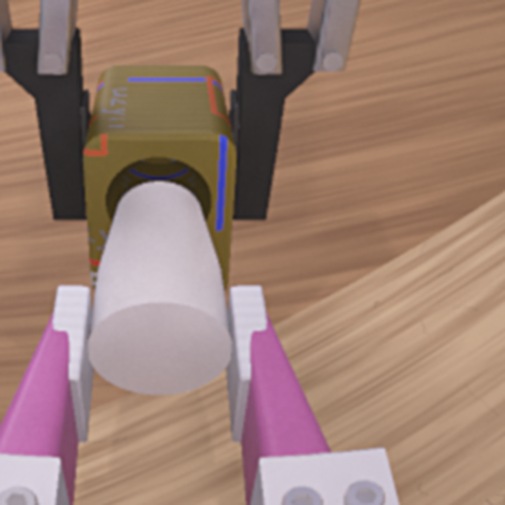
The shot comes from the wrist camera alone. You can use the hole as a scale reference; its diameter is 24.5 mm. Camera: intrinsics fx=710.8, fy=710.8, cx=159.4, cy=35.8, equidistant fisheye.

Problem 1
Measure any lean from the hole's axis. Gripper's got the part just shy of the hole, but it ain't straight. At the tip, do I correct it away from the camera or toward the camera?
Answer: Away

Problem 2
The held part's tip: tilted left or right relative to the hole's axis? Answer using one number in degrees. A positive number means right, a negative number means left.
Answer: 0

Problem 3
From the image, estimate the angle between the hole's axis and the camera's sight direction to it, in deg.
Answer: 33

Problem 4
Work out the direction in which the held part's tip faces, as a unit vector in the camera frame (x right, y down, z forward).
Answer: [-0.01, -0.40, 0.92]

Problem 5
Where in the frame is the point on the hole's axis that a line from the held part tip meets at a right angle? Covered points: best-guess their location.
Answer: [158, 223]

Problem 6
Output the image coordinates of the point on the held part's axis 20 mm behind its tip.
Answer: [159, 278]

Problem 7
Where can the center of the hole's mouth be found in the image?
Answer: [158, 203]

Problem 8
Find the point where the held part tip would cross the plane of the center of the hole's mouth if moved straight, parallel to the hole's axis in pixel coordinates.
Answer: [158, 195]

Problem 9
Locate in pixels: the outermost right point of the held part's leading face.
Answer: [201, 215]

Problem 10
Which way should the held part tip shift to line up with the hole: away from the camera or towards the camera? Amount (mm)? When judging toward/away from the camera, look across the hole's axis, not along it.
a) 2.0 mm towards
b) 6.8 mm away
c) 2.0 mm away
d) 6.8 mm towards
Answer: c

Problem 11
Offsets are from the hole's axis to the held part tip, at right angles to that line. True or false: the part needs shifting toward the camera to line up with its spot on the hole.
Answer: False

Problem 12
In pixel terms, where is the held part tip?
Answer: [158, 216]
